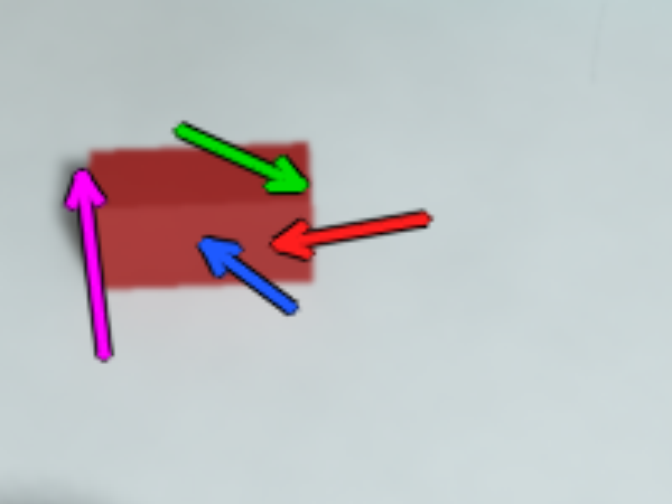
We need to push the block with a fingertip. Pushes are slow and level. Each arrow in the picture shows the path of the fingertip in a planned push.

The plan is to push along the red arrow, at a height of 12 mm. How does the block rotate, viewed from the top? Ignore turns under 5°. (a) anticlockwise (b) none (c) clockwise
c

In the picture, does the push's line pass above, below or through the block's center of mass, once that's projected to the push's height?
Below it

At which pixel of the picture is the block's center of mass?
[202, 216]

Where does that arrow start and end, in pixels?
From [424, 218] to [278, 244]
